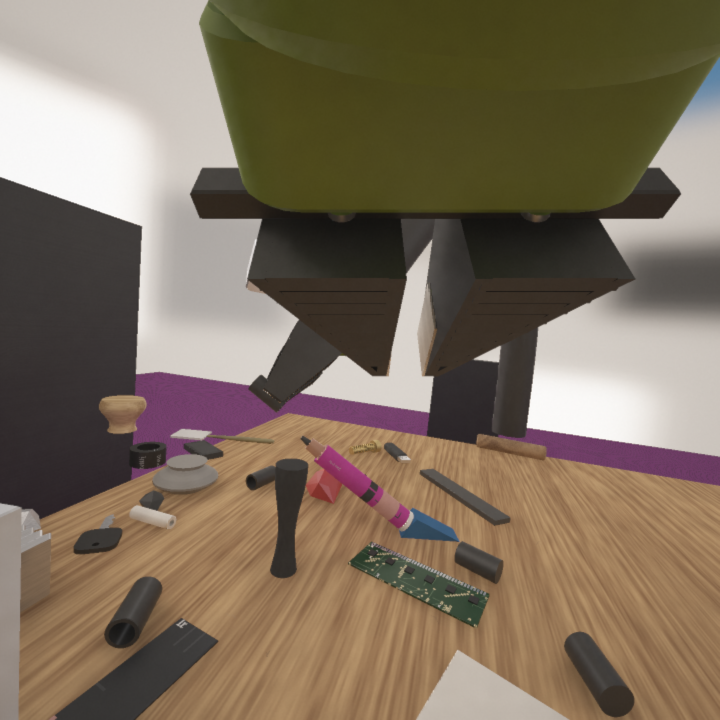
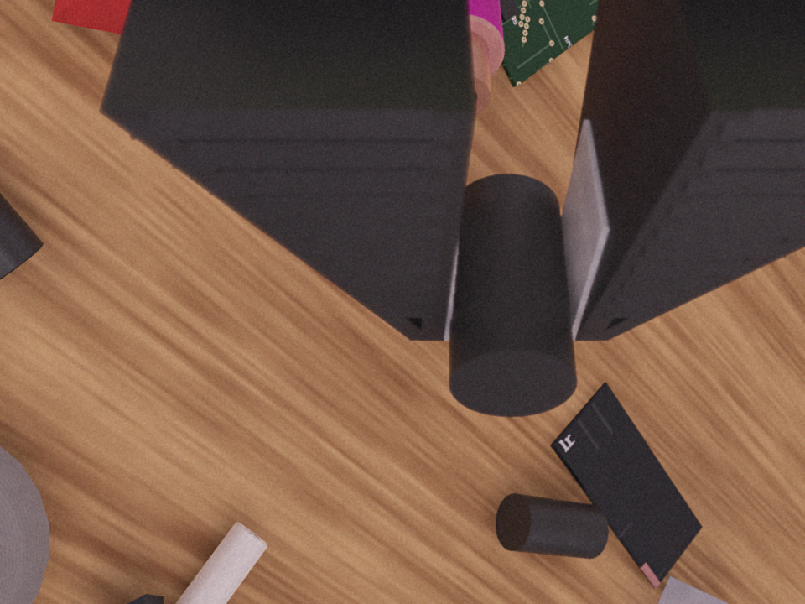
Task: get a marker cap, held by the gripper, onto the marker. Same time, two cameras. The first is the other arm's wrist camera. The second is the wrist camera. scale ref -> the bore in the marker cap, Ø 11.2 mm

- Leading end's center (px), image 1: [283, 405]
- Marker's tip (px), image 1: [301, 437]
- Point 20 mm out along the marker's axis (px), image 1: [281, 420]
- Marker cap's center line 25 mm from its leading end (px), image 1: [258, 384]
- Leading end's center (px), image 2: [504, 211]
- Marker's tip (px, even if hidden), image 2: [463, 128]
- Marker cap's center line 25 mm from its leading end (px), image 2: [511, 361]
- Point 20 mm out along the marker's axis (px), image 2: [468, 219]
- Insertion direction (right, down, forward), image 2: [0.00, -0.81, 0.58]
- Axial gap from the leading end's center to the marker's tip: 26.5 mm
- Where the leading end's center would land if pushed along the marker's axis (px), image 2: [492, 85]
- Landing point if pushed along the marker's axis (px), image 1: [309, 426]
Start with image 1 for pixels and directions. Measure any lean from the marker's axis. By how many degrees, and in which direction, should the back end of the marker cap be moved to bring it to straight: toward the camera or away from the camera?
3°, toward the camera
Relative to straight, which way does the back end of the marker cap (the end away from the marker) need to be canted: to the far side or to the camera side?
Camera side
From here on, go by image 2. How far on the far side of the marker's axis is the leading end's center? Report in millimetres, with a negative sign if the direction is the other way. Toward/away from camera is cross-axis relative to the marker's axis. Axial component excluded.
-8.6
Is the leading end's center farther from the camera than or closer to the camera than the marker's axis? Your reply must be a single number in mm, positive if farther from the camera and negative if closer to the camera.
-8.6
